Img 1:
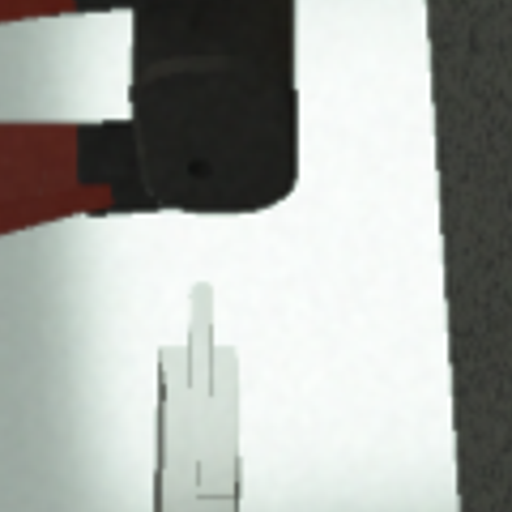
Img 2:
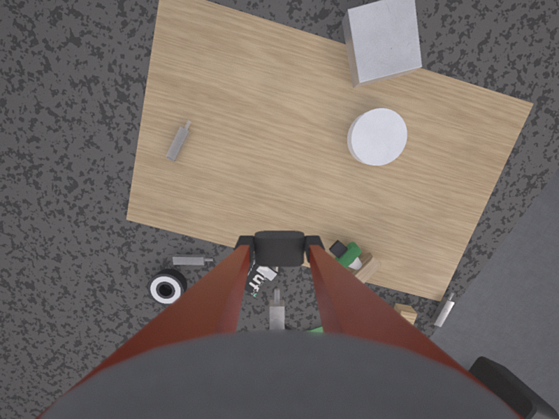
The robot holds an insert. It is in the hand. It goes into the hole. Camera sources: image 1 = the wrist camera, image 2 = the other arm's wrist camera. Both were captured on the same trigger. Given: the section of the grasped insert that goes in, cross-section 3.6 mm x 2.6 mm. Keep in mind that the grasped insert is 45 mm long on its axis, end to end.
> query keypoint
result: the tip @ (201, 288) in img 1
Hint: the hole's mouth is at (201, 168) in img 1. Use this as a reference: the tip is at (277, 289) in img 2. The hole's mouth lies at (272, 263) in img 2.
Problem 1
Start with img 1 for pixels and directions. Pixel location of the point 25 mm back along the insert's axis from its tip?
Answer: (197, 499)
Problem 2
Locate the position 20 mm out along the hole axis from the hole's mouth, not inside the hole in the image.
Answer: (197, 318)
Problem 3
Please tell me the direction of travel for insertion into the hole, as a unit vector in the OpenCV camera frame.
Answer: [0.03, -0.88, 0.47]
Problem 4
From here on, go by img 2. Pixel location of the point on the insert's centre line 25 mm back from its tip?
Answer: (277, 324)
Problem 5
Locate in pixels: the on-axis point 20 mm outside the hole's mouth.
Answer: (272, 293)
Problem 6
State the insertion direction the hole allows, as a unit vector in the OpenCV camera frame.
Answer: [0.00, -0.99, -0.17]
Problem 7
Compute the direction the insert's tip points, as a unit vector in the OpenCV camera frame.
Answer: [0.00, -0.98, -0.17]
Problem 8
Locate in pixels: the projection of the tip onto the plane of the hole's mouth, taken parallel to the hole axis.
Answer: (277, 262)
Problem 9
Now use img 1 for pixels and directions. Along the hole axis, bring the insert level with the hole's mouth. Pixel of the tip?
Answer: (205, 155)
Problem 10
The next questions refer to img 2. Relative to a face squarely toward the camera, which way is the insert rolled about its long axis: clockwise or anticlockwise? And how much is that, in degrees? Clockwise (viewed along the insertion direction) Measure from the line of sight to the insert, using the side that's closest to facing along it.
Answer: Hard to tell from this view: somewhere between 54 degrees clockwise and 29 degrees anticlockwise. A closer look or another angle would help.
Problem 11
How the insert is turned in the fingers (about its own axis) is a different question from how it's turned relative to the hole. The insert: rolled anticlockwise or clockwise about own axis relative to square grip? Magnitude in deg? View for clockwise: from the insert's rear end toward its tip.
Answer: Can't tell exactly from this view: probably between 18 degrees clockwise and 23 degrees anticlockwise. I'd look again from closer, or from another side.
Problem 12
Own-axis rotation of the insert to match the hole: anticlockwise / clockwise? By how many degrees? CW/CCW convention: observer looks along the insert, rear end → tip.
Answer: Can't tell exactly from this view: somewhere between 25 degrees clockwise and 16 degrees anticlockwise. A closer look or another angle would help.
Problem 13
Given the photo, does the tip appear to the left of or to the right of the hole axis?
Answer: right
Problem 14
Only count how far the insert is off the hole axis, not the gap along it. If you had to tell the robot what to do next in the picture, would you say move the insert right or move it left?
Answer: I'd say move it left.
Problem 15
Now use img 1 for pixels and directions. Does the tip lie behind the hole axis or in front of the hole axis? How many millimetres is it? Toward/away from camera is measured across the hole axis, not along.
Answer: in front, 2.9 mm
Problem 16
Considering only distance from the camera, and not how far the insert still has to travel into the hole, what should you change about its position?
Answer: Move it farther from the camera
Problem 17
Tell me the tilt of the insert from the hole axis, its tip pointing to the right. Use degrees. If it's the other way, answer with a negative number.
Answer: 0
